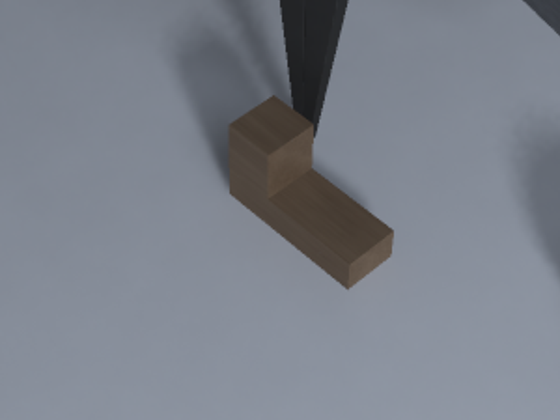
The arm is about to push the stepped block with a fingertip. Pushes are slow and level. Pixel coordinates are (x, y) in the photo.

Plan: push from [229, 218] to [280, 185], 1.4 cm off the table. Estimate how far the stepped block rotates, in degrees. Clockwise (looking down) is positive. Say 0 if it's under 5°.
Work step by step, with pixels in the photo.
In the photo, it goes mostly right.
The center of mass is at [295, 188].
The push's line passes above the center of mass.
Pushing right, above the center of mass, turns it clockwise.
Answer: 11
